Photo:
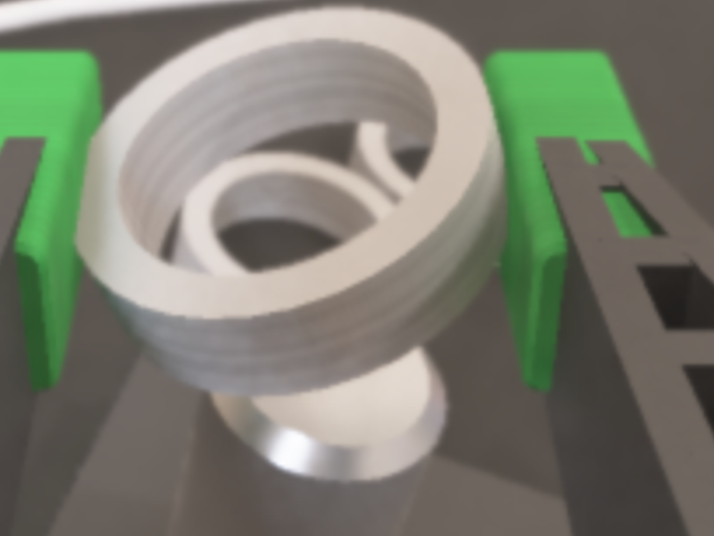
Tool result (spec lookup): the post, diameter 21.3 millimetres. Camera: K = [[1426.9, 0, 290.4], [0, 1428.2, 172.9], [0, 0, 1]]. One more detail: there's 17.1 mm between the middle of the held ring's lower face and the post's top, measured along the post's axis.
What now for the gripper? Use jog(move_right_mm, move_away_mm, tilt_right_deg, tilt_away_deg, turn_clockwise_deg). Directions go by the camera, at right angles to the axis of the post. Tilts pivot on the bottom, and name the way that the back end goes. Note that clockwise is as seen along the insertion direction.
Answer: jog(5.1, 3.5, 26, 10, 0)

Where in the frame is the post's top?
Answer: (332, 367)

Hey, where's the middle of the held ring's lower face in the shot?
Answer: (307, 230)

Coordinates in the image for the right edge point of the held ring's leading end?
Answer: (510, 227)

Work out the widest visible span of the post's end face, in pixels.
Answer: 199 px

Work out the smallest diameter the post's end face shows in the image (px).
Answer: 142 px

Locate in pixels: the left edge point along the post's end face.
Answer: (237, 338)

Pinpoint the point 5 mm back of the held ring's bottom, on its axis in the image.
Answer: (289, 185)

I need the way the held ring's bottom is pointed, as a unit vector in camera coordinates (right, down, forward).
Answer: [0.28, 0.70, 0.65]

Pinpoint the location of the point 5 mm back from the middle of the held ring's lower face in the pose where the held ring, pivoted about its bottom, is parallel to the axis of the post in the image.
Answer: (320, 182)

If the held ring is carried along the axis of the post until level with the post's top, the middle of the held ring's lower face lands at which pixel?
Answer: (266, 378)
